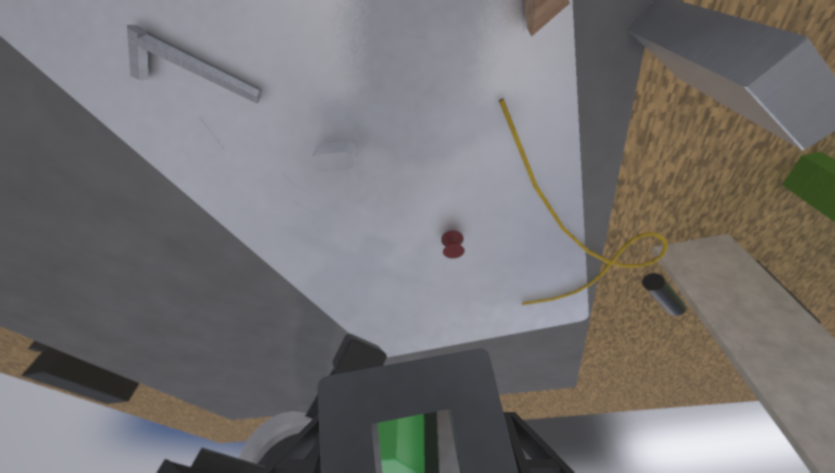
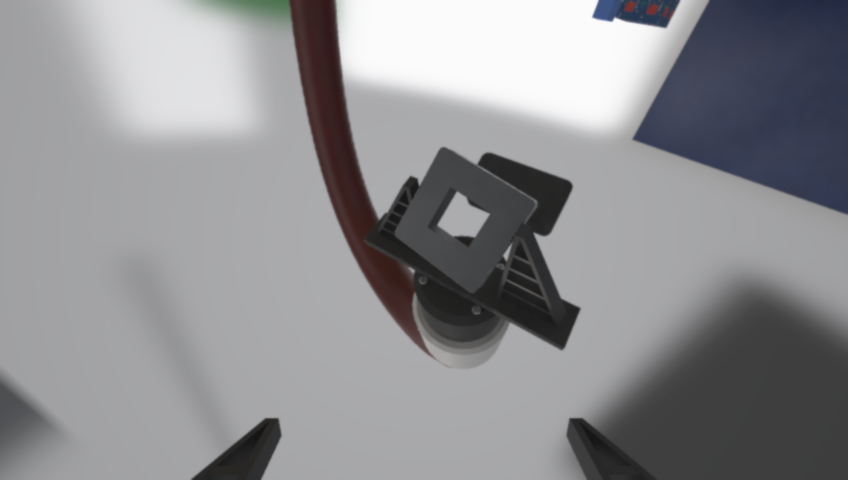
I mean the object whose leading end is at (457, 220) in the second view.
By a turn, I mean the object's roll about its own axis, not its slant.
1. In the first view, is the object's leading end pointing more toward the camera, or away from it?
Away
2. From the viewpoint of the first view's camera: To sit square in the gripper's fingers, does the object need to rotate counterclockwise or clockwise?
Clockwise
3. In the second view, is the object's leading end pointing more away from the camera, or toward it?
Toward
